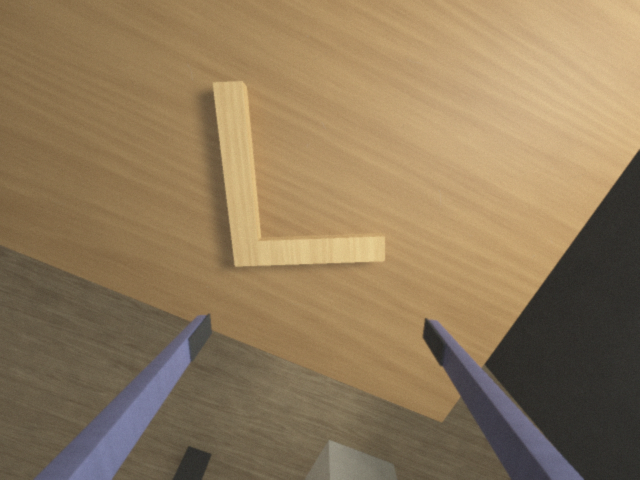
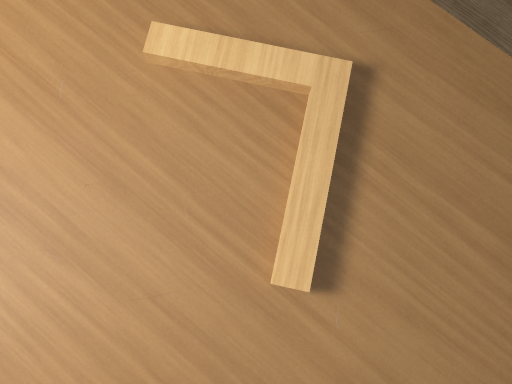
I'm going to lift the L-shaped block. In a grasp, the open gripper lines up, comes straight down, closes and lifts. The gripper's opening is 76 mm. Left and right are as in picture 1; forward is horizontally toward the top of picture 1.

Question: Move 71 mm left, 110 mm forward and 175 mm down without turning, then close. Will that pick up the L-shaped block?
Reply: Yes.

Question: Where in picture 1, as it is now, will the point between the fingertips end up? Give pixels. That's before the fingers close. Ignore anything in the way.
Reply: (240, 106)

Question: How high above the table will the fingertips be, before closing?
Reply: 6 mm

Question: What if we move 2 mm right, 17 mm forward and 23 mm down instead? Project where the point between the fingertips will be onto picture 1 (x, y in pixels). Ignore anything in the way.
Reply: (321, 260)

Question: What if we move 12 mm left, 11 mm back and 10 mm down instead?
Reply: (288, 336)

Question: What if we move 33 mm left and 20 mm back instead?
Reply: (229, 372)

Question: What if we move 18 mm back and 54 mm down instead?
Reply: (318, 302)
